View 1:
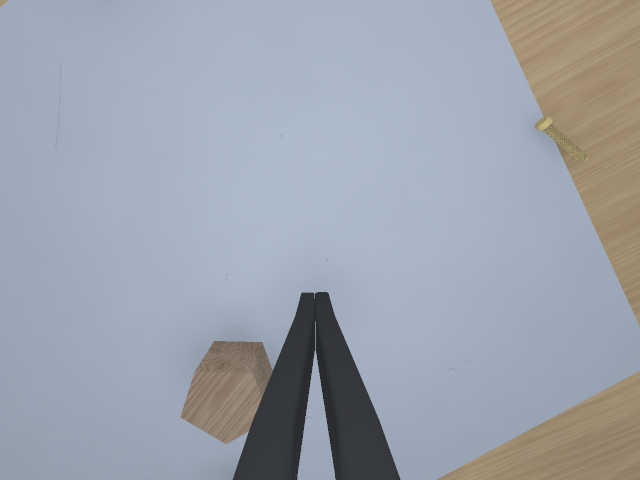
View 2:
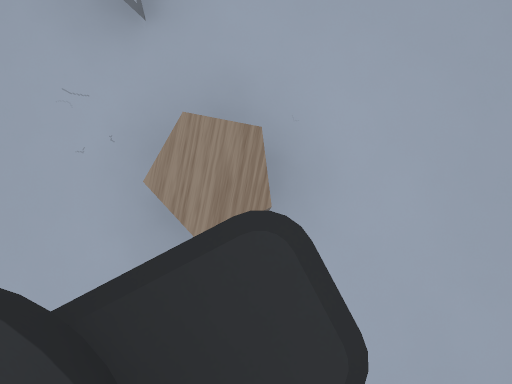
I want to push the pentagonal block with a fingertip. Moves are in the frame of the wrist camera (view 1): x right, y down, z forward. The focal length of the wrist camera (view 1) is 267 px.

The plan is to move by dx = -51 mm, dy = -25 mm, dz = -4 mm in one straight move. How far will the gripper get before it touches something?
All the way
